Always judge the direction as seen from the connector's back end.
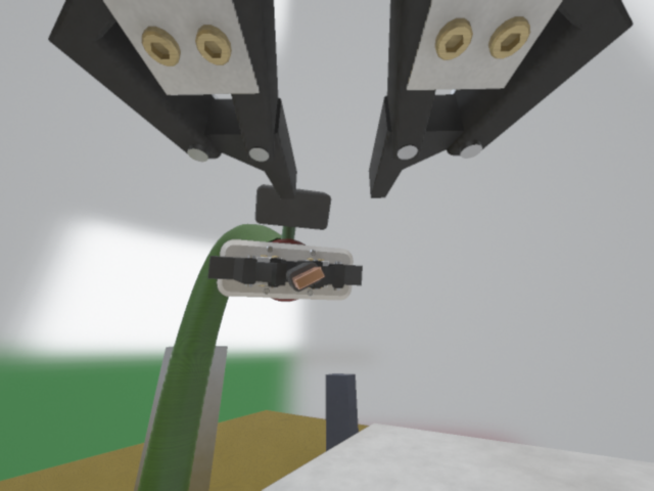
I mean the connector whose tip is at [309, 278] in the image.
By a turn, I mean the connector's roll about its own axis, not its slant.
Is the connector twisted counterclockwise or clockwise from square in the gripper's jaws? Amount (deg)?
clockwise, 29 deg
